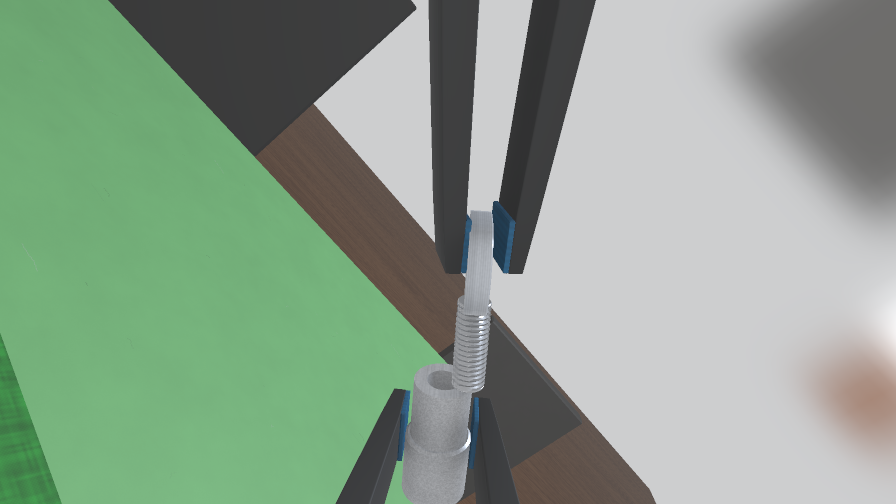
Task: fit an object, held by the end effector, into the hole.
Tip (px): [467, 384]
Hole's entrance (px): [443, 380]
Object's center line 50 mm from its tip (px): [481, 222]
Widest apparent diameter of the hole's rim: 33 px
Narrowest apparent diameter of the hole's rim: 19 px
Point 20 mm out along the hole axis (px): [449, 323]
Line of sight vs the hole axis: 55°
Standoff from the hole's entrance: 3.5 mm
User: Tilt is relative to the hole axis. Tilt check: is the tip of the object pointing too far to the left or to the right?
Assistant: right
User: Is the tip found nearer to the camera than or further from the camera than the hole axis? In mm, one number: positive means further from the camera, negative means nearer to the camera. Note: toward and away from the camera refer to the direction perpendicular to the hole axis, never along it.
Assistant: -5.6
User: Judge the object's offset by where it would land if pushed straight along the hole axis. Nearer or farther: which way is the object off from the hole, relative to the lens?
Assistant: Nearer
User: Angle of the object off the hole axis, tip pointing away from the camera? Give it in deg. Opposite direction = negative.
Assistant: -3
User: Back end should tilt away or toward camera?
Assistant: toward
